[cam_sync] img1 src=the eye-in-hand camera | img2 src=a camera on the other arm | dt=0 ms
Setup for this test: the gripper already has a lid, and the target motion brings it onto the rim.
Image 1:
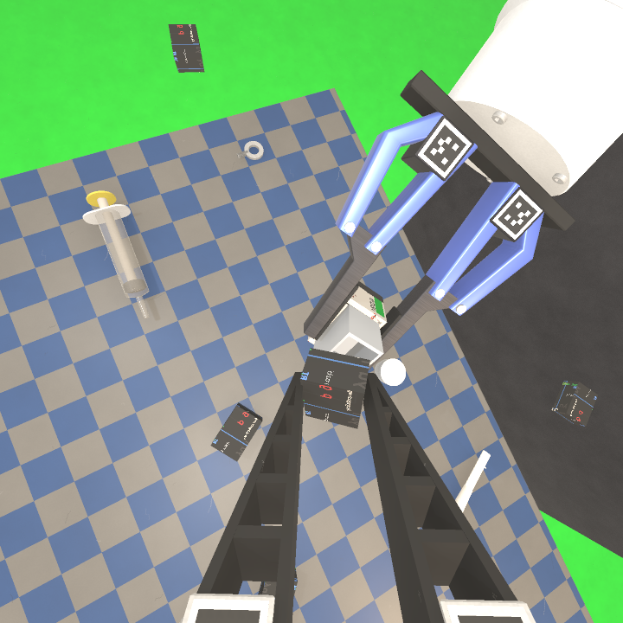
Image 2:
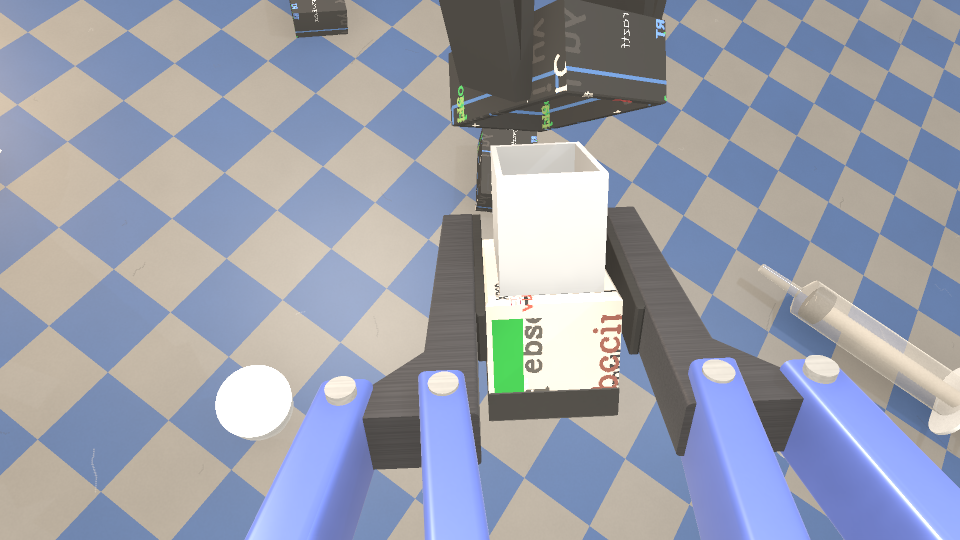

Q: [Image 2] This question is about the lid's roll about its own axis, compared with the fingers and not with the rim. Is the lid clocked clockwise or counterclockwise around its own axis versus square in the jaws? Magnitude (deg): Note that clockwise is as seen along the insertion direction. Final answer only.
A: counterclockwise, 3 deg
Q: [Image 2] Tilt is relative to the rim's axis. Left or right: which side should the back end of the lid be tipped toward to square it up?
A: Right
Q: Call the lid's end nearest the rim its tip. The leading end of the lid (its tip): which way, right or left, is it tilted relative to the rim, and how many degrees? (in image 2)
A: Right, 2°
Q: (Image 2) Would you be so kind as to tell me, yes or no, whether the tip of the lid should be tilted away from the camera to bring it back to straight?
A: Yes
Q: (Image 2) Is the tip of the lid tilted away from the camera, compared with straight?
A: No
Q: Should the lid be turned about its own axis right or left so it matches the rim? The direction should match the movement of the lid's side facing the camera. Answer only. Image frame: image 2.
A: left
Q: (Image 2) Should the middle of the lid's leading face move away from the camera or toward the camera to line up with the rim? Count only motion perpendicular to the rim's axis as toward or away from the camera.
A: toward
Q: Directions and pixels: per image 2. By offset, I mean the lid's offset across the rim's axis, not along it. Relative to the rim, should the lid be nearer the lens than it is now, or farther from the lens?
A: Nearer
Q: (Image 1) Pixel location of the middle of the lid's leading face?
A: (338, 375)
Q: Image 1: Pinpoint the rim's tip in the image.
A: (345, 362)
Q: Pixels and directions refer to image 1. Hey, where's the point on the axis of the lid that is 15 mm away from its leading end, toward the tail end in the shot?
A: (331, 405)
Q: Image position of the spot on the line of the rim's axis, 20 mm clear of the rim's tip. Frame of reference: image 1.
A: (345, 394)
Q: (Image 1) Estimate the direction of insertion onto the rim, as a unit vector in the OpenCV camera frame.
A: [0.10, -0.56, 0.83]
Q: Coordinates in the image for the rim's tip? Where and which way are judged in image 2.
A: (542, 157)
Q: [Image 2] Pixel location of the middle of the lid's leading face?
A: (551, 115)
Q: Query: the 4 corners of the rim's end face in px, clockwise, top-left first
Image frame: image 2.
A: (490, 145), (579, 141), (608, 173), (496, 178)
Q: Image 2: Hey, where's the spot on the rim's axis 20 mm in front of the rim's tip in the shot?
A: (542, 54)
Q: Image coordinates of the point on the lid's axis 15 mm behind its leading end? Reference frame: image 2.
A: (549, 40)
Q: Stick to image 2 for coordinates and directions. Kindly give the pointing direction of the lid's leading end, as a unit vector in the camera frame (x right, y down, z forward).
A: [0.04, 1.00, 0.08]
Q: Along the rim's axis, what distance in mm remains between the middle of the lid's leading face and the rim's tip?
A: 8 mm
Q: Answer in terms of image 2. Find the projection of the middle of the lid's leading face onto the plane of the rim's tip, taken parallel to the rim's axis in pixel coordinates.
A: (551, 154)
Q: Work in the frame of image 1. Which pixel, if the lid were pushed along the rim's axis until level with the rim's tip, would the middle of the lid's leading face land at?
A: (339, 363)
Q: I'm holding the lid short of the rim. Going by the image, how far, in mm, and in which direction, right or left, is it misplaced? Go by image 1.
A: 3 mm, left
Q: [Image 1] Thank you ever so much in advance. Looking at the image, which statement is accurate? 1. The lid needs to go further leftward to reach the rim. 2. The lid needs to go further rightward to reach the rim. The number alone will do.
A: 2
